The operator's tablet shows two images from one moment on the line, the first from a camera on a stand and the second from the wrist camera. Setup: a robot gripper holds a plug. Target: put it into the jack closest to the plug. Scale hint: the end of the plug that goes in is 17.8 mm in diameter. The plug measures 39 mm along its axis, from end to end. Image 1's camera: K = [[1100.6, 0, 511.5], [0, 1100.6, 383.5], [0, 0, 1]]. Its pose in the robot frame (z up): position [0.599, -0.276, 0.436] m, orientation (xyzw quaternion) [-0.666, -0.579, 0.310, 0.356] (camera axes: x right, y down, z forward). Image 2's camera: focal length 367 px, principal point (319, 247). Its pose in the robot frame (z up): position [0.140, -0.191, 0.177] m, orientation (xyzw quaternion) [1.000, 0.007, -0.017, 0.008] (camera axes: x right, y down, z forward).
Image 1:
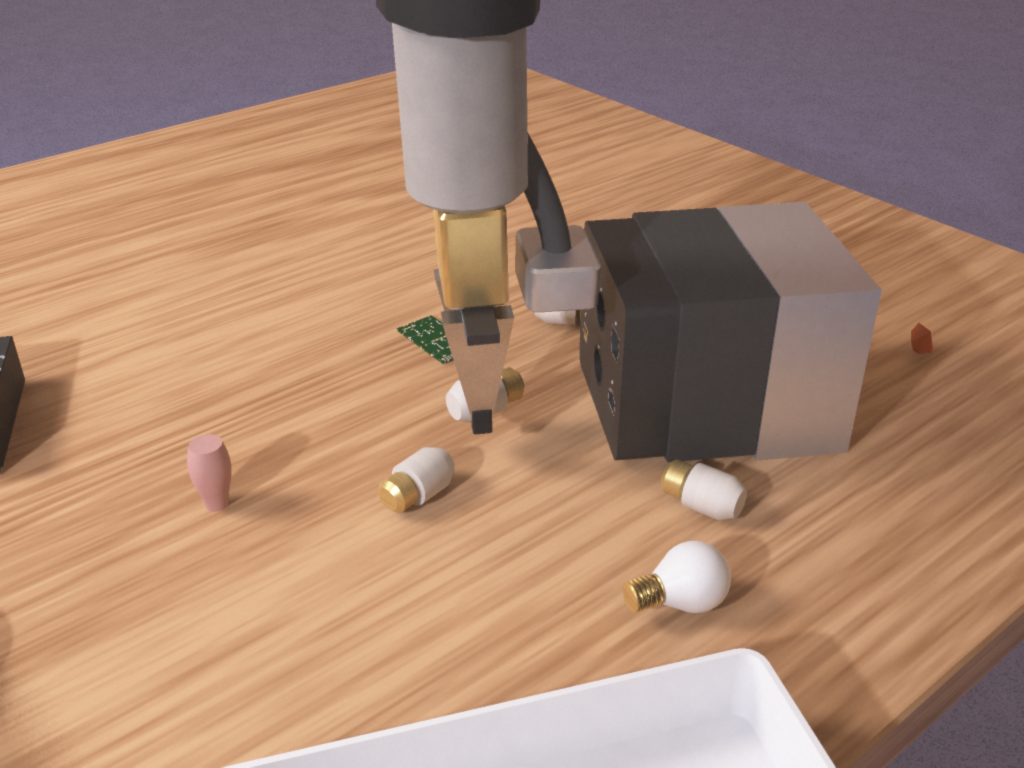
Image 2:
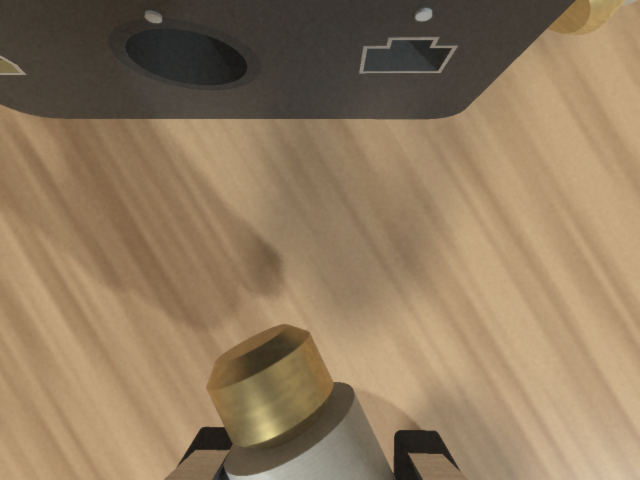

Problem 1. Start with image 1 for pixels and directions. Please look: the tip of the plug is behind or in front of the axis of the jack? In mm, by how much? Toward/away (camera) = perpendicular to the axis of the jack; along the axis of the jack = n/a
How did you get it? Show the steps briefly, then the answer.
Image 1: tip at (517, 381), jack at (597, 365)
Image 2: tip at (252, 342), jack at (189, 61)
Let g be the gap along the axis, d the offset away from image 1's camera, and s the offset downward in image 1
s ≈ 5.2 mm
In image 1 it looks 42.1 mm out along the axis: 0.98 g + 0.19 d = 42.1
In image 2 it looks 9.6 mm across the axis (right is positive): -0.57 d + 0.82 s = 9.6
Solving: g = 44.8 mm, d = -9.4 mm
So: 9.4 mm in front

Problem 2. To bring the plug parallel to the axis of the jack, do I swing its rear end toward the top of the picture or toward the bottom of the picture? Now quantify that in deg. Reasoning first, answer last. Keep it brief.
Tip at (517, 381)
30 mm back along its center line: (469, 400)
If it were straight, that would be at (460, 386)
The difference has a component of 14.5 px toward the bottom of the picture
At about 1.95 px/mm, that's 14.5 / 1.95 = 7.4 mm
Its rear end leans asin(7.4 / 30) = 14° that way, so its tip points toward the top of the picture
So: 14 degrees up

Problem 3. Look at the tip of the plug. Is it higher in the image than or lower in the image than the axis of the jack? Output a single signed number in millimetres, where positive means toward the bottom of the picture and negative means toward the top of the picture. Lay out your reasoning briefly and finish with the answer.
Tip at (517, 381), jack at (597, 365)
Gap along the axis ≈ 44.7 mm
Pushed straight in, it lands at (602, 375)
Its miss has a component of 9.9 px toward the bottom of the picture
Scale that way ≈ 1.89 px/mm
Offset = 9.9 / 1.89 = 5.2 mm
So: 5.2

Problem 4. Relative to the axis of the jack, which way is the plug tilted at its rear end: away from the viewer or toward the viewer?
Toward
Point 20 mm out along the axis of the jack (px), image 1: (560, 368)
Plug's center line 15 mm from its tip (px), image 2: (292, 427)
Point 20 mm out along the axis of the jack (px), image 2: (188, 186)
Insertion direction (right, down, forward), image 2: [0.01, -1.00, -0.02]
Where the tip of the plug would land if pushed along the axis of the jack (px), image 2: (254, 58)

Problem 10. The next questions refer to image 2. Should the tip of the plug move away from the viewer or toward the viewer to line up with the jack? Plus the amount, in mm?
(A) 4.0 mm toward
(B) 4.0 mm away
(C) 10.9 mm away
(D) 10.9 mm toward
B

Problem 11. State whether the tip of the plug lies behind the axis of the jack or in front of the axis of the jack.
In front
